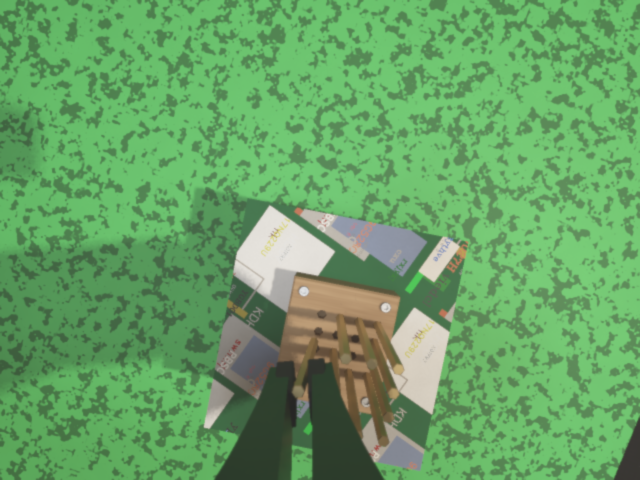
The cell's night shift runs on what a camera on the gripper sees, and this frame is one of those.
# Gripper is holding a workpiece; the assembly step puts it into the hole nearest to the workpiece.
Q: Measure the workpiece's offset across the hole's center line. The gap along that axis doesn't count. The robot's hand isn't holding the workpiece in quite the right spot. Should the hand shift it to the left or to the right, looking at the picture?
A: It should shift it to the right.
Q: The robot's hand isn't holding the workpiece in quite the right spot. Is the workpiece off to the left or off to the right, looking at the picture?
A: It's off to the left.
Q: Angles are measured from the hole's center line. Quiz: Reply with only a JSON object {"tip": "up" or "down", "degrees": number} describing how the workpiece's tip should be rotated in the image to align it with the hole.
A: {"tip": "up", "degrees": 3}
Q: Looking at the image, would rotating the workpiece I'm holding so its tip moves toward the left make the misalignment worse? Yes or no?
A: No
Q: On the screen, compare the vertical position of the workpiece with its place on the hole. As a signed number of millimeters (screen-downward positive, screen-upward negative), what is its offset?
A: +1.5 mm
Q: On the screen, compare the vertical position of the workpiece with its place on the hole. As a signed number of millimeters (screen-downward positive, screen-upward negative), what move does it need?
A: -1.5 mm
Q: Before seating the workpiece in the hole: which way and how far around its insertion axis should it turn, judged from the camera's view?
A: clockwise 16°
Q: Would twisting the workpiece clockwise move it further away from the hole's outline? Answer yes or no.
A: No
